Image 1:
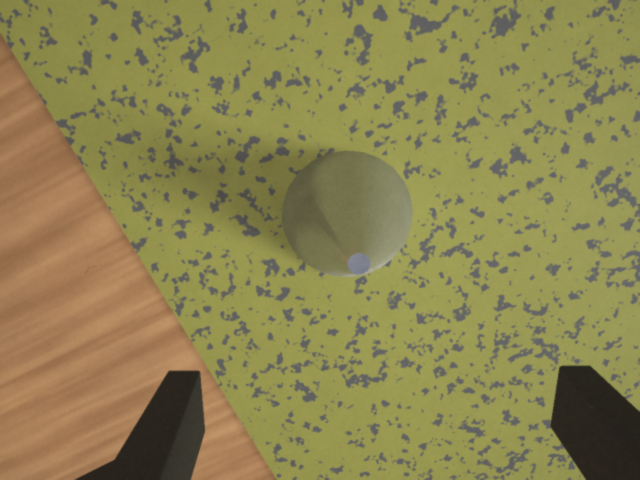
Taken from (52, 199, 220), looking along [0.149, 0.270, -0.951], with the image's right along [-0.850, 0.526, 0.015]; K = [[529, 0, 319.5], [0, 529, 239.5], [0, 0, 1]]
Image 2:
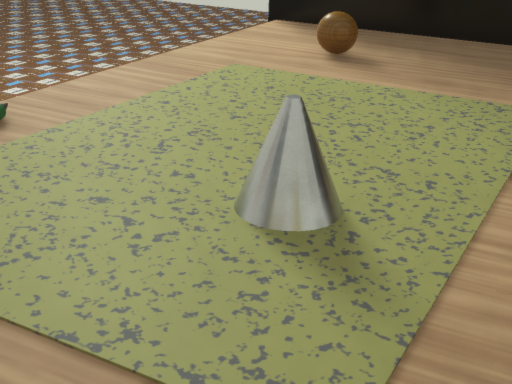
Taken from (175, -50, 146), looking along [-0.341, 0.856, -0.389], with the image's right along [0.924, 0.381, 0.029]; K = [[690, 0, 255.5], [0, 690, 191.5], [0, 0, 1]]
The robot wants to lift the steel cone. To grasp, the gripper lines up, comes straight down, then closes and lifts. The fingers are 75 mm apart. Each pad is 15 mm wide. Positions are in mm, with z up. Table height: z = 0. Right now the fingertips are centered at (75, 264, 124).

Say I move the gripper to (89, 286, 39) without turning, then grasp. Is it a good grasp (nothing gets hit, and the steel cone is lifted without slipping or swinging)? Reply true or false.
false

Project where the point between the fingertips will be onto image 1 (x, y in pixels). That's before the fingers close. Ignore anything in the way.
(348, 326)

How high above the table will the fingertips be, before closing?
39 mm
